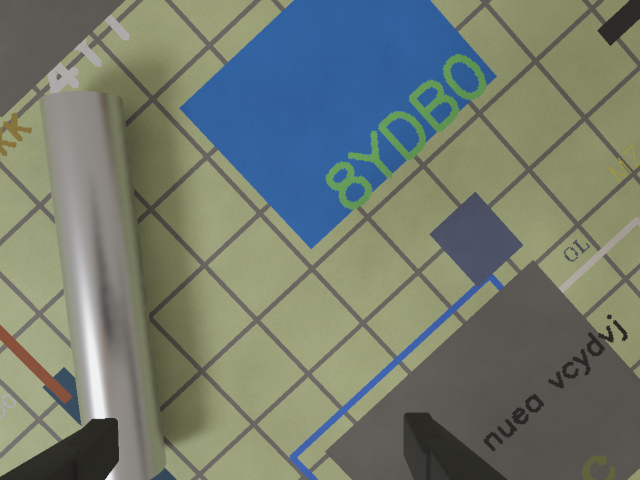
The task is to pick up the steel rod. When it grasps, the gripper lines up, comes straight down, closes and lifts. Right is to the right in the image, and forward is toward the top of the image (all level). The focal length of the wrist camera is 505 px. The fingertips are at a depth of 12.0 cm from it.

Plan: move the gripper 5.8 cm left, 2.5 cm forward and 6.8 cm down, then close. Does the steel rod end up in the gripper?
Yes.

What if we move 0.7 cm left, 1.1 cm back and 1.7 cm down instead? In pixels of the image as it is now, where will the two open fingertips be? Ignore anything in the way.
(117, 453) and (365, 448)

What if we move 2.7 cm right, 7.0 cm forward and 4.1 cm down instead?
(250, 156) and (464, 155)

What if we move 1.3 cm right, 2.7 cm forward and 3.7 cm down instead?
(205, 296) and (422, 294)

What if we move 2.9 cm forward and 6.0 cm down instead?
(179, 280) and (370, 279)
